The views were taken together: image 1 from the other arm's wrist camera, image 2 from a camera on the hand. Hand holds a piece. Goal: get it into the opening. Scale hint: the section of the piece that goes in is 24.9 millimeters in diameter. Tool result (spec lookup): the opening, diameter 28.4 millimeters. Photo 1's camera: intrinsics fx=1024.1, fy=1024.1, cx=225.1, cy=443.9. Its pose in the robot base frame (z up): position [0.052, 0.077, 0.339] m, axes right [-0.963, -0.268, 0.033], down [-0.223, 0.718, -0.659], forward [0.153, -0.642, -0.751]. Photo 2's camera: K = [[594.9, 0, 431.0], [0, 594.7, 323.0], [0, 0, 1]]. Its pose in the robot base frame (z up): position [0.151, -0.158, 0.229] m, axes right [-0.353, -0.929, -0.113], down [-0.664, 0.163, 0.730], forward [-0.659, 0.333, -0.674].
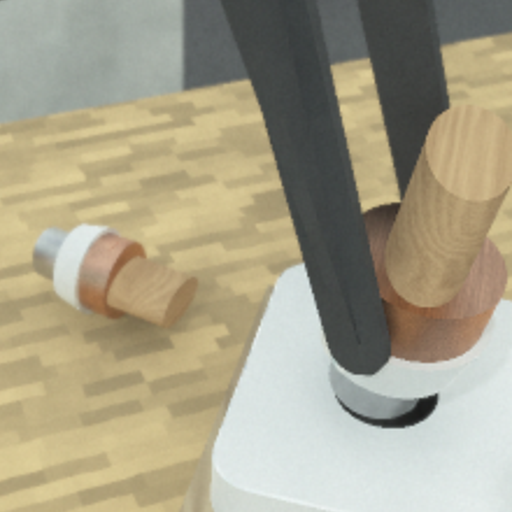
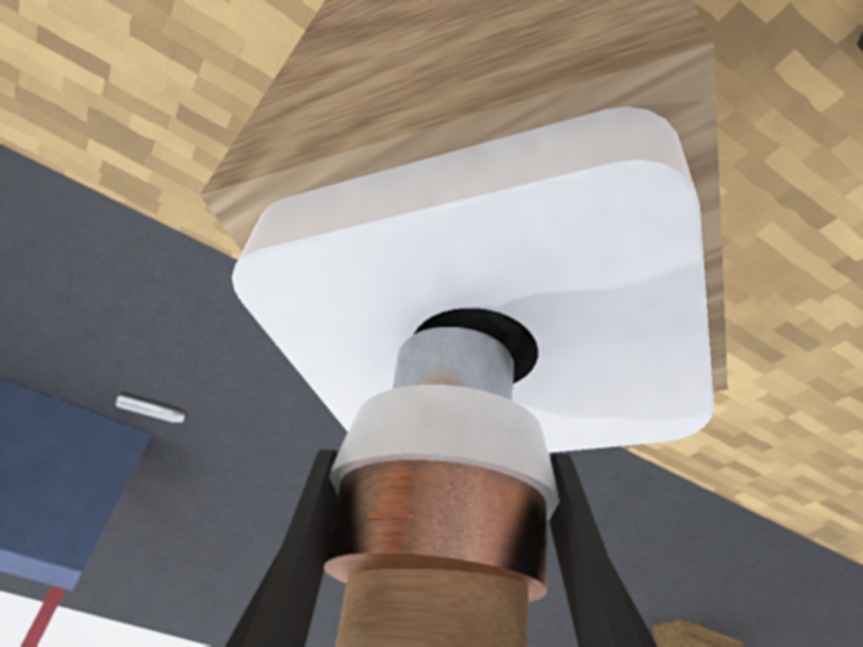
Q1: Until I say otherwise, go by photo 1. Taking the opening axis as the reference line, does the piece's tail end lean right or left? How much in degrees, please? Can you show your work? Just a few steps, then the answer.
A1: Leading end at (373,383)
50 mm back along its center line: (433,243)
If it were straight, that would be at (404,229)
The difference has a component of 31.0 px right
At about 4.44 px/mm, that's 31.0 / 4.44 = 7.0 mm
Its tail end leans asin(7.0 / 50) = 8° that way, so its leading end points left
Final answer: 8° right
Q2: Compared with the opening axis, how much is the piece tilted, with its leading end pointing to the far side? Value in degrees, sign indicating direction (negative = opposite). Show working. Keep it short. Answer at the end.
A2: If it were straight, the piece would be seen about 46° from end-on
It's seen about 43° from end-on
Its tail end leans 46 - 43 = 3° to the near side, so its leading end points to the far side
Final answer: 3
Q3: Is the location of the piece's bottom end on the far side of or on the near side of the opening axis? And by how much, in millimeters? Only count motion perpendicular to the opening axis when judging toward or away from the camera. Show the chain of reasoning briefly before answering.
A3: Photo 1: leading end at (373,383), opening at (385,389)
Photo 2: leading end at (455,358), opening at (473,352)
Let g be the gap along the axis, d the offset away from photo 1's camera, and s the offset to the right in photo 1
s ≈ -3.5 mm
In photo 1 it looks 0.9 mm out along the axis: 0.71 g + 0.7 d + 0.01 s = 0.9
In photo 2 it looks 1.6 mm out along the axis: 0.76 g - 0.25 d + 0.6 s = 1.6
Solving: g = 4.0 mm, d = -2.7 mm
Final answer: 2.7 mm to the near side
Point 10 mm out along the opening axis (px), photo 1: (391,362)
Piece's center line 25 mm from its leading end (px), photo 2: (444,469)
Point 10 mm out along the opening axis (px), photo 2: (470,388)
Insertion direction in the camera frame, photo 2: [0.11, -0.73, 0.67]
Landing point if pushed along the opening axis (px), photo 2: (456,344)
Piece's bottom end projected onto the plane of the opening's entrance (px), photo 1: (371,394)
